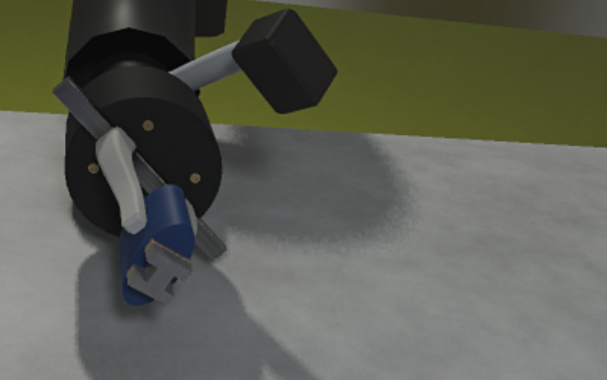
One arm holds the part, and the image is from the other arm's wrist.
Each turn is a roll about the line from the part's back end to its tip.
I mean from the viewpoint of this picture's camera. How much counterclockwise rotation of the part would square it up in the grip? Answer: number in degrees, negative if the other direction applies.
-16
